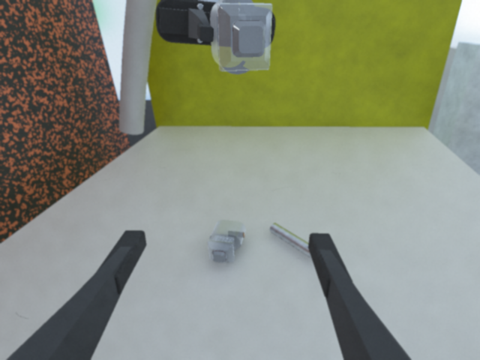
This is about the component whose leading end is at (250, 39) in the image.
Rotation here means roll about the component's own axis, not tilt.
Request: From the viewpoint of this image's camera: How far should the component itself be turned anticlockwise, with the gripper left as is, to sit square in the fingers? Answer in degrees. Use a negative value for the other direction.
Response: -5
